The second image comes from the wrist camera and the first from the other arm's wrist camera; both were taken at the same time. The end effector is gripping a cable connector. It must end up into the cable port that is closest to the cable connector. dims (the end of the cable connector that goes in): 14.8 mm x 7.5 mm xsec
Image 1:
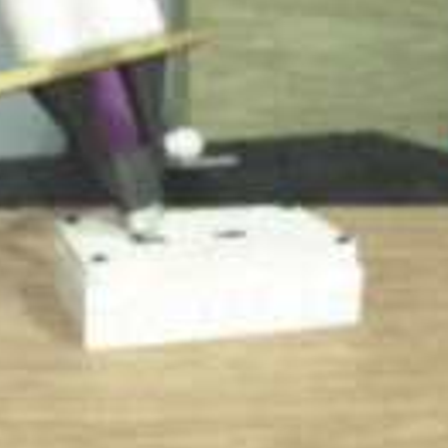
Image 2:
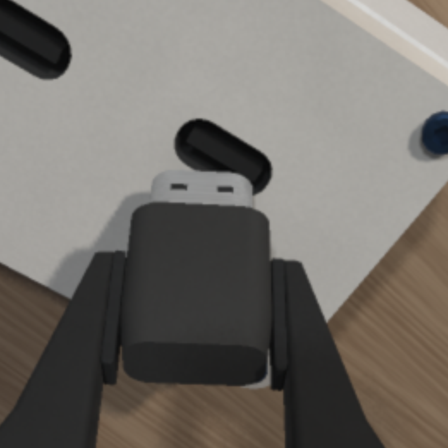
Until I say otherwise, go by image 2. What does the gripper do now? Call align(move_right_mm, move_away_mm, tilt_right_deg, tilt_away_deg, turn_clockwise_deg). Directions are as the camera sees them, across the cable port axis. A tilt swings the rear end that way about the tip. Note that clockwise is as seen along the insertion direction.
align(1.6, -3.8, -11, -15, 26)
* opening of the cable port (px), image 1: (148, 240)
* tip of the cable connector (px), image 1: (147, 227)
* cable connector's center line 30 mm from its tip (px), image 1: (125, 153)
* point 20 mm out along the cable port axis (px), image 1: (149, 189)
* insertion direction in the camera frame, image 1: [0.02, 0.96, 0.28]
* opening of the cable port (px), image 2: (223, 158)
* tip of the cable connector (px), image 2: (202, 188)
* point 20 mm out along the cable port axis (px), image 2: (203, 224)
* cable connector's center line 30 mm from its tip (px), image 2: (195, 358)
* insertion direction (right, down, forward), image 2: [0.10, -0.59, 0.80]
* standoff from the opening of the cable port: 4.0 mm
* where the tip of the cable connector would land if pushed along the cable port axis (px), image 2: (206, 176)
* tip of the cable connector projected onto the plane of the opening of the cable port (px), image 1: (147, 237)
